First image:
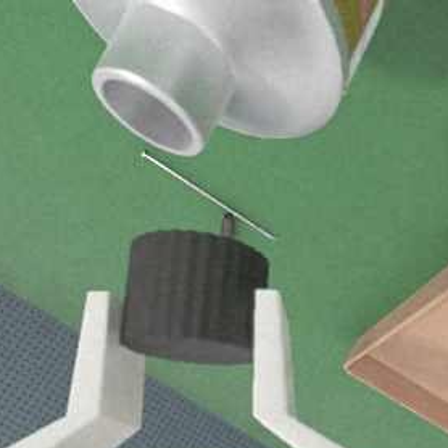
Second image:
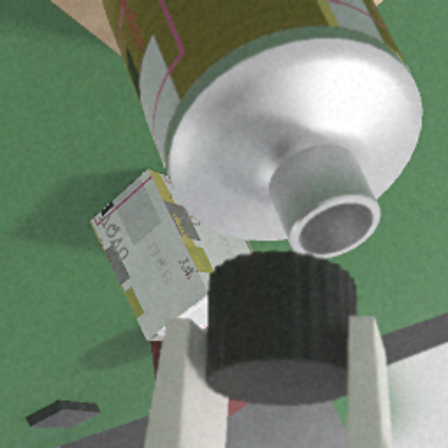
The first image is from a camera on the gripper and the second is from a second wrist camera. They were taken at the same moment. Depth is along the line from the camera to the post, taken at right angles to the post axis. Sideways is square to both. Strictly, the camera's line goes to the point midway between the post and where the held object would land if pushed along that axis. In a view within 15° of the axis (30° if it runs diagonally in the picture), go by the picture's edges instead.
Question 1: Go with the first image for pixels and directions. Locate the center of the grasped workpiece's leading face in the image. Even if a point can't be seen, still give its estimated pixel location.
(201, 258)
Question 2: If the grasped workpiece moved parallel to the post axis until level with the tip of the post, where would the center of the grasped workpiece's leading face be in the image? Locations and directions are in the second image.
(255, 217)
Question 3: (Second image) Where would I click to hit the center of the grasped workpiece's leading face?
(284, 287)
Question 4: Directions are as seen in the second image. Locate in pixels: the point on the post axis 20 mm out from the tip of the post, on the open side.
(371, 307)
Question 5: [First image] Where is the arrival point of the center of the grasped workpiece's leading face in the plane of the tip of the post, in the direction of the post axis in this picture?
(236, 188)
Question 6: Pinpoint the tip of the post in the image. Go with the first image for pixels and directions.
(148, 117)
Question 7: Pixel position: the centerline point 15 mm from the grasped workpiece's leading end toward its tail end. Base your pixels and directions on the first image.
(194, 331)
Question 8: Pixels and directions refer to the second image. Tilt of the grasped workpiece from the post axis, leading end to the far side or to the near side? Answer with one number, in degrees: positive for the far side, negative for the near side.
1
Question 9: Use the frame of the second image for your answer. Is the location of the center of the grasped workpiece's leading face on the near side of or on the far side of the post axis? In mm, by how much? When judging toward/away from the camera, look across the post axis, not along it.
Near side, 14.7 mm
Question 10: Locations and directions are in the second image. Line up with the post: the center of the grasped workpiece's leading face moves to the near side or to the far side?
Far side
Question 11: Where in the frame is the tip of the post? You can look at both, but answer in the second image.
(336, 229)
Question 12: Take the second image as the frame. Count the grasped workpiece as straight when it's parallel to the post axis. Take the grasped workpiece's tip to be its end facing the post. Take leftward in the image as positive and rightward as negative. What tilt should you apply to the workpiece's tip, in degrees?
20°
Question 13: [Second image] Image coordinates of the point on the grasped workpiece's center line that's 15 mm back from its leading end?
(285, 363)
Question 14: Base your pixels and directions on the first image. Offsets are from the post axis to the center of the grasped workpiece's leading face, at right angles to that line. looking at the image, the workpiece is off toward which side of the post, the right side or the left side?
the right side
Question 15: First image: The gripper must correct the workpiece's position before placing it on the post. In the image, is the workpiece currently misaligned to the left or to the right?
To the right
